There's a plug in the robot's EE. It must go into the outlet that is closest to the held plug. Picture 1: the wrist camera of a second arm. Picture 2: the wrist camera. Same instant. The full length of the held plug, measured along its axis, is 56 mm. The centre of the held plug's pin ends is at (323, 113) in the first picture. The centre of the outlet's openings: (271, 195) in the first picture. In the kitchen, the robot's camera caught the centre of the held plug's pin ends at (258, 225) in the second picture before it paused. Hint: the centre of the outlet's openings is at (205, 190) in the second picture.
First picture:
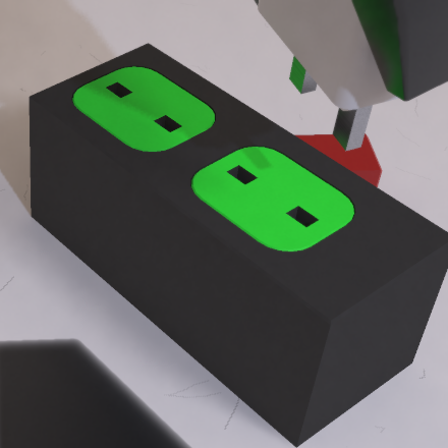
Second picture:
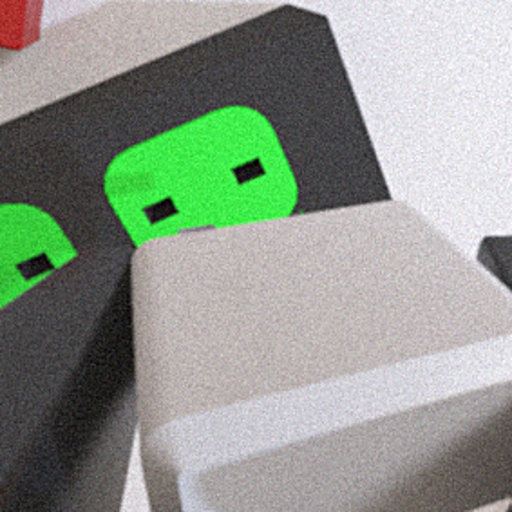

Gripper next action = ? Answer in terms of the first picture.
Swing the plug's tail end 5 degrees further from the camera, pivoting on its tip. Turn it 19 degrees anticlockwise, as seen from its tail end. Move the plug 0.0085 m to the left and 0.0044 m further from the camera. Then push it straight in.

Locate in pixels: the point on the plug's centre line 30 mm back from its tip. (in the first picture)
(347, 10)

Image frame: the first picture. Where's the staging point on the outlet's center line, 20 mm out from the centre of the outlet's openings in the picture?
(283, 135)

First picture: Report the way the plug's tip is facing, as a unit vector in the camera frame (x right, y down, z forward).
[0.04, 0.67, 0.75]

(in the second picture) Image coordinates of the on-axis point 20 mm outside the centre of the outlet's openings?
(209, 226)

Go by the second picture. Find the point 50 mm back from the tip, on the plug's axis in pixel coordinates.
(359, 433)

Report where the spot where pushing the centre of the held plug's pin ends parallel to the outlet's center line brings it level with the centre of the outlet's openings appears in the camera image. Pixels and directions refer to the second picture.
(240, 169)

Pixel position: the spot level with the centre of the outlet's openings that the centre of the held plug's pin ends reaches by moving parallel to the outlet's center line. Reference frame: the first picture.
(301, 211)
